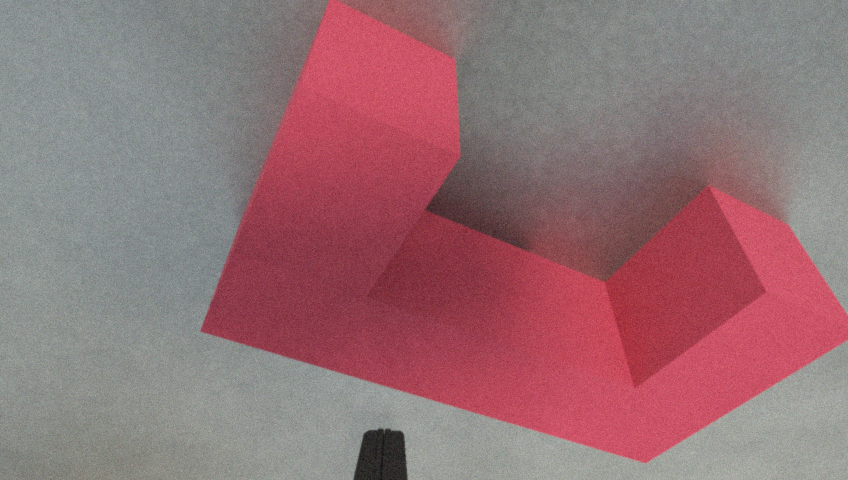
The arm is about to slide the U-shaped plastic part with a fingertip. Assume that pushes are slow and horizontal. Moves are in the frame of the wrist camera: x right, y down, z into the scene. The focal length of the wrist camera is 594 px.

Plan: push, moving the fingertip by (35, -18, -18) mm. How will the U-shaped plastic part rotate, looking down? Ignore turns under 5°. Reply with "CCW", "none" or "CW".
CCW
